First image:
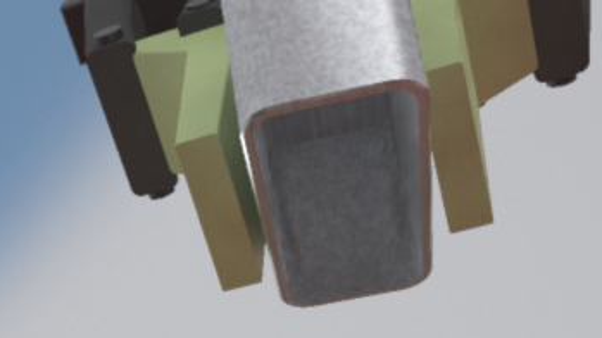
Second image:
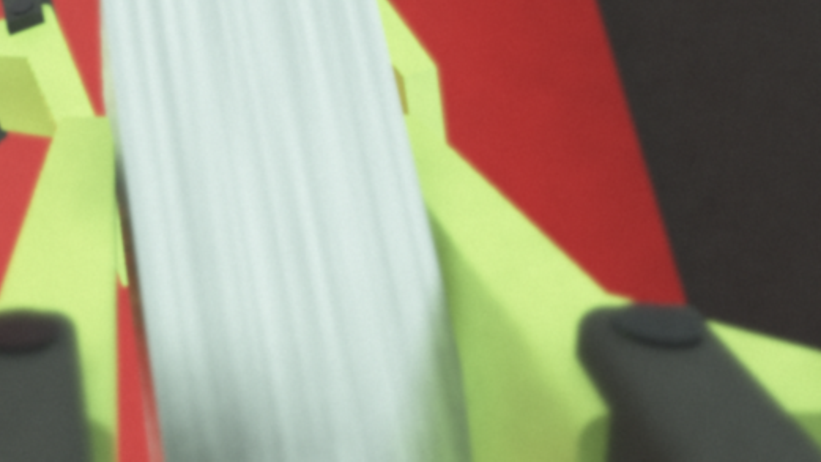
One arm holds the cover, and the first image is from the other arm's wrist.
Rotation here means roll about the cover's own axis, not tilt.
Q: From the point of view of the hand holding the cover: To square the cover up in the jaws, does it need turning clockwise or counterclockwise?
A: clockwise
